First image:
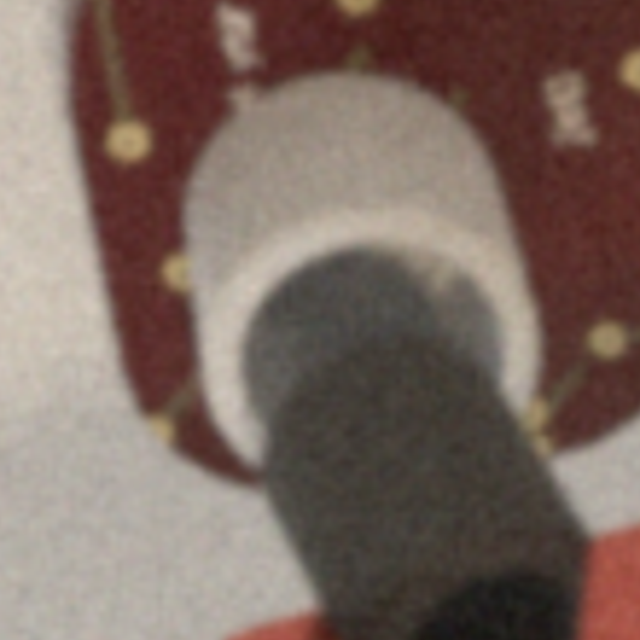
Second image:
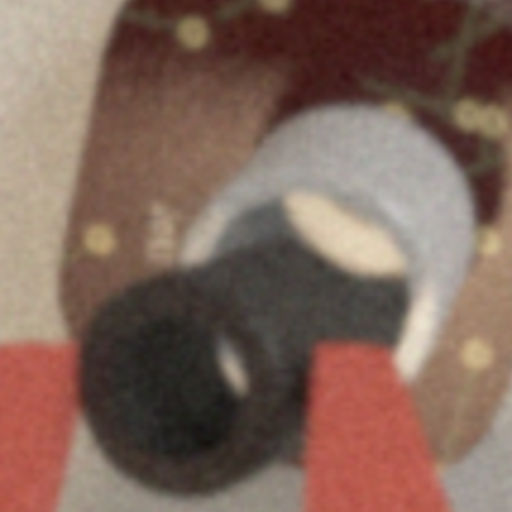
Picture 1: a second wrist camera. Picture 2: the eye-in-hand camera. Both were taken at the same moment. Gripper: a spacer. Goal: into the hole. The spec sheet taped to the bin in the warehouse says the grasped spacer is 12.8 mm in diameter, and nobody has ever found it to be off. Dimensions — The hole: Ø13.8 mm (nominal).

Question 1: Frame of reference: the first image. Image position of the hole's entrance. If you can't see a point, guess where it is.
(373, 362)
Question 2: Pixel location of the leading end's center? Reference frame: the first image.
(384, 446)
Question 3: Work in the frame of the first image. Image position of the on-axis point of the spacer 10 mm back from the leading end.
(452, 568)
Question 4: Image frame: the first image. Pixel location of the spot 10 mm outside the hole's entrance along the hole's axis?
(395, 464)
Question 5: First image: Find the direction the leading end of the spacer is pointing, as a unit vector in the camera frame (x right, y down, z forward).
[-0.39, -0.63, 0.67]
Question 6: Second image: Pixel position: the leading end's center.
(281, 343)
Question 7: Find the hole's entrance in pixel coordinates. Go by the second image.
(305, 298)
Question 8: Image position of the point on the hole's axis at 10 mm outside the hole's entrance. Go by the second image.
(270, 350)
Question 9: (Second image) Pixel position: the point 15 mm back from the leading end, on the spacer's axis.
(179, 387)
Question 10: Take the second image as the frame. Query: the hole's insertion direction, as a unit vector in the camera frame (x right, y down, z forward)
[0.17, -0.37, 0.91]
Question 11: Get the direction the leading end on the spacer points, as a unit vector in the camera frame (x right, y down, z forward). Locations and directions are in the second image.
[0.33, -0.20, 0.92]
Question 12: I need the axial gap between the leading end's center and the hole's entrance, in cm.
0.83 cm
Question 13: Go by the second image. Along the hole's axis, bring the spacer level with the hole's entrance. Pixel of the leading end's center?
(309, 301)
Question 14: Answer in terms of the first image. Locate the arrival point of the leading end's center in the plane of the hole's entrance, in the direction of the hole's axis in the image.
(367, 362)
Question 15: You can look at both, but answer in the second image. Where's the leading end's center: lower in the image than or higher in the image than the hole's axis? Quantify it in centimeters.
Lower, 0.01 cm
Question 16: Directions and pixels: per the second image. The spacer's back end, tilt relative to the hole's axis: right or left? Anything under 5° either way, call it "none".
Left
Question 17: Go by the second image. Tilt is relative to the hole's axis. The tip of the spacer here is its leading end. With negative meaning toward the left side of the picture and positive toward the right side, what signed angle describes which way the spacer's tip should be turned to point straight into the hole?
-10°
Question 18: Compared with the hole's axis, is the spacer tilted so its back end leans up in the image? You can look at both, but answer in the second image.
Yes
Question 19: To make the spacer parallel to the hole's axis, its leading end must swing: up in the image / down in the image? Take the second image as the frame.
Up
